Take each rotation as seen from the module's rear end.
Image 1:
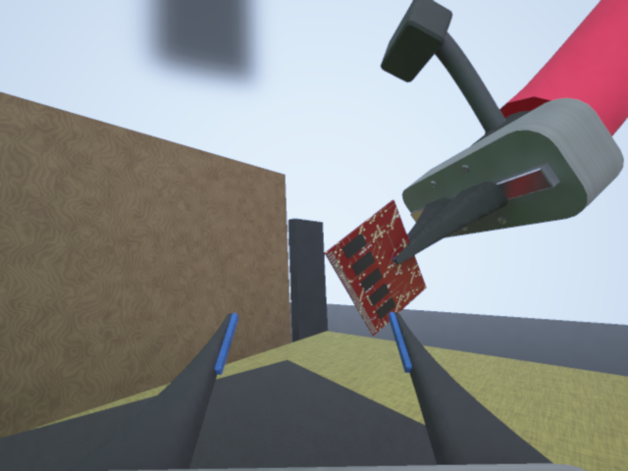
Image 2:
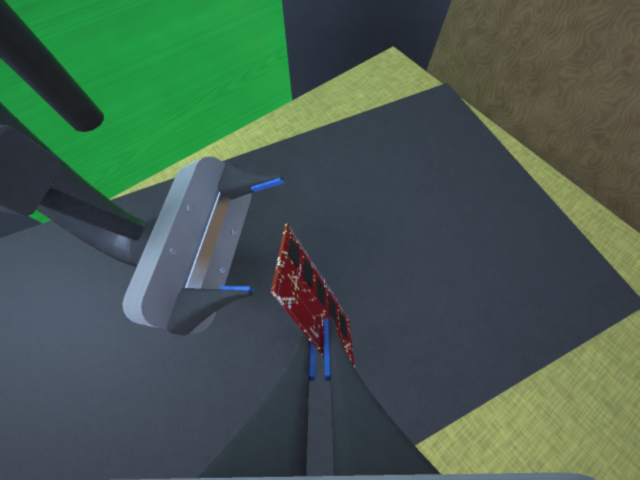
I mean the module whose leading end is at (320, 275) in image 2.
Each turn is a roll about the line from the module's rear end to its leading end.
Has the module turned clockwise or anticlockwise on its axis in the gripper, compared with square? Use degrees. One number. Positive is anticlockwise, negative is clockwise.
27

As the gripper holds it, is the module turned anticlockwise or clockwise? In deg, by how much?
27° anticlockwise
